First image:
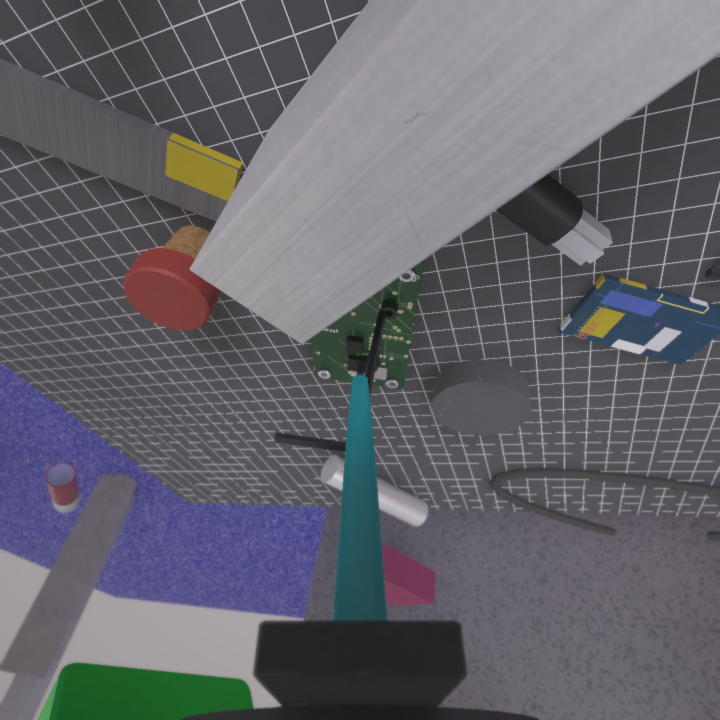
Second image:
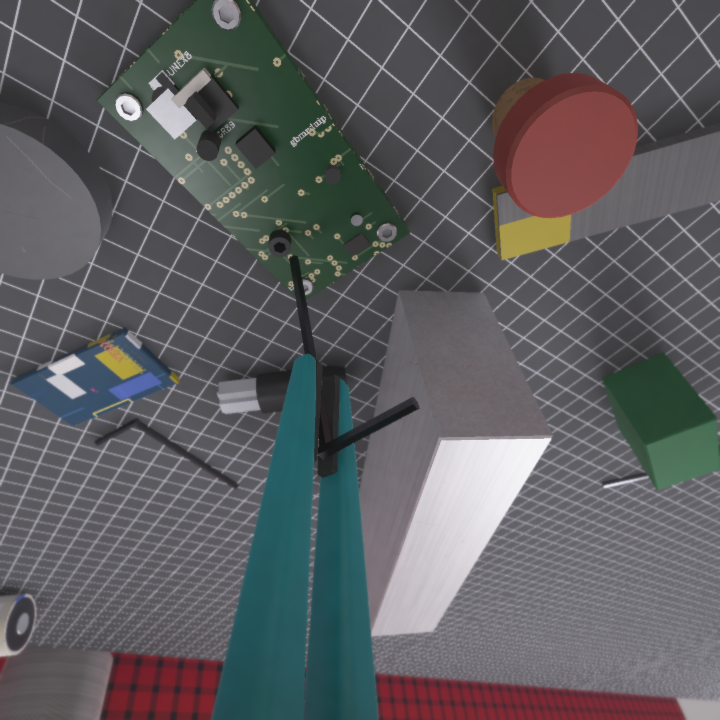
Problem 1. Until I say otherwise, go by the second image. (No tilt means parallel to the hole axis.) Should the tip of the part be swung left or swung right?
It should be swung right.

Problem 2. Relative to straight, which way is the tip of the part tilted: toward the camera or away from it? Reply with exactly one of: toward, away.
toward

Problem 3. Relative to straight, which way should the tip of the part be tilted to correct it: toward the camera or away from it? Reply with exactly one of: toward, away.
away

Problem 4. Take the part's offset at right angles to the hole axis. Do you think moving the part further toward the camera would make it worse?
No

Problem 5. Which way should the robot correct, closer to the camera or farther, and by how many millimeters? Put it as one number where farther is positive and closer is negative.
-1 mm

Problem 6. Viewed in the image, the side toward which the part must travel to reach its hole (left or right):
Left

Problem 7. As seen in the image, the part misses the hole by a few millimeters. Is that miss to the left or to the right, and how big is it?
To the right, 4 mm

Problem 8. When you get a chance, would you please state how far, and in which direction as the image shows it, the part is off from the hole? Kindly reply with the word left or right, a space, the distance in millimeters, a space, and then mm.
right 4 mm
